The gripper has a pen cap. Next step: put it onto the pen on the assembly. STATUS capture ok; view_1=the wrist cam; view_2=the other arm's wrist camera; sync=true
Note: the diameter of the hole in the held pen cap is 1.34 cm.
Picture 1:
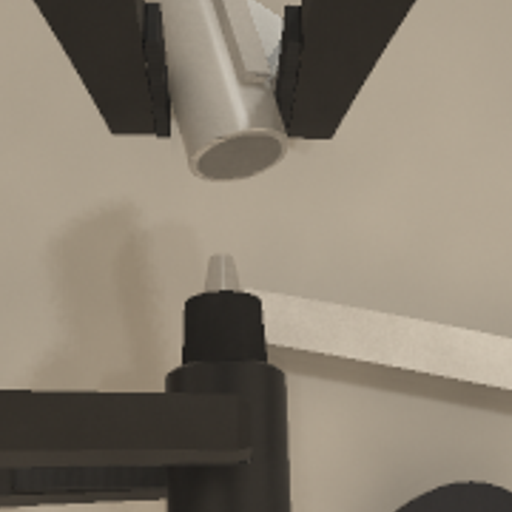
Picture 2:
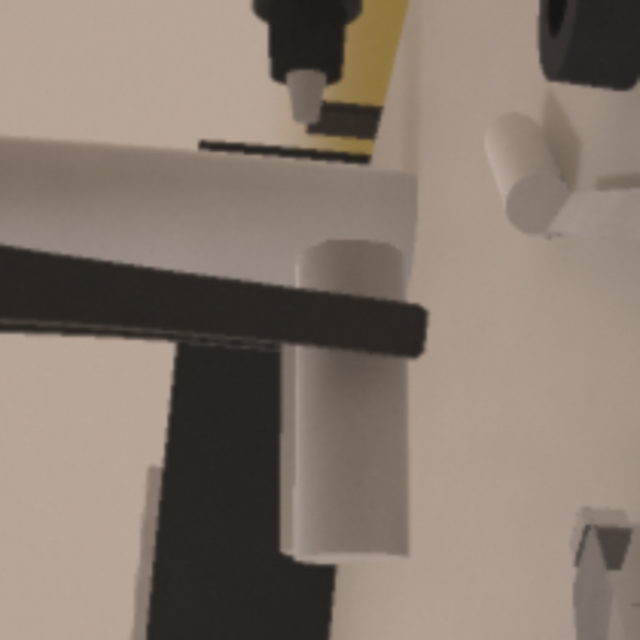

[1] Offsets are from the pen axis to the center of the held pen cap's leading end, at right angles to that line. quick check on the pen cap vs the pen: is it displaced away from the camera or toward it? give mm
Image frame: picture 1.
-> away from the camera, 7.0 mm
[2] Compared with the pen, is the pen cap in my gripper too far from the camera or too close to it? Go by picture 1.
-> It's too far from the camera.
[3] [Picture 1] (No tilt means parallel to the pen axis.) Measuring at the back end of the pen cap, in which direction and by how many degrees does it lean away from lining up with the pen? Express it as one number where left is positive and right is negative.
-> +12°
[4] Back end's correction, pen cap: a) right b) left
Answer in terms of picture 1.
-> a
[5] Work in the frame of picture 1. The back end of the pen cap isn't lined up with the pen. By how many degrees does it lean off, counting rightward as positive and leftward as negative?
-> -12°
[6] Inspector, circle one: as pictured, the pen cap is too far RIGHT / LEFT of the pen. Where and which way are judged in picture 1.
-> Right
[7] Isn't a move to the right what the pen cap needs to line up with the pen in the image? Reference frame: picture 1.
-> No
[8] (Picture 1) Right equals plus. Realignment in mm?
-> -3.3 mm
